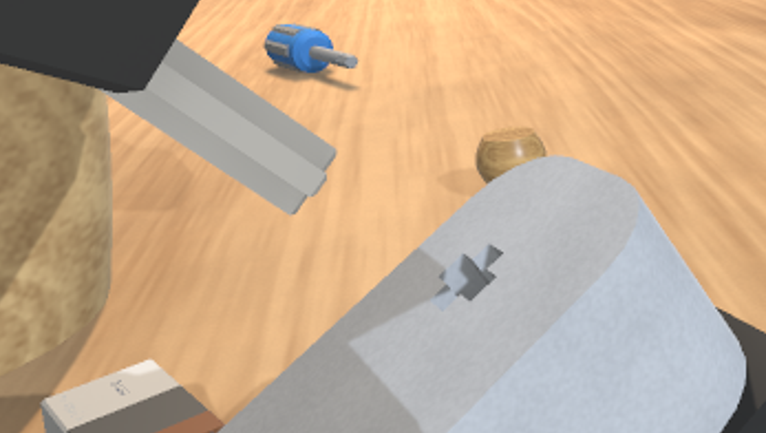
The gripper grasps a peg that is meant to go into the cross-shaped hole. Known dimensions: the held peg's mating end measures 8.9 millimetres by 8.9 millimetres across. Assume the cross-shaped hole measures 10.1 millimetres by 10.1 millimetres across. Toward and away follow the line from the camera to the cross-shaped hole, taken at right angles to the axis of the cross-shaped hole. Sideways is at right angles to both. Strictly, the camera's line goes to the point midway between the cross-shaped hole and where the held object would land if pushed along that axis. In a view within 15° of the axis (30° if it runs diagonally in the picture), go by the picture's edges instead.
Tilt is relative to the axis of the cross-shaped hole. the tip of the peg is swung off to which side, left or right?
right
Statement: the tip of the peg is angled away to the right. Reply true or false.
true
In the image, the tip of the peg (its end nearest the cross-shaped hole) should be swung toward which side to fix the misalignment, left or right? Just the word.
left
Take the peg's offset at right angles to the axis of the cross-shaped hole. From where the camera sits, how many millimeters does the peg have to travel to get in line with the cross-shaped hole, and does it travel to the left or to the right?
7.2 mm, to the right
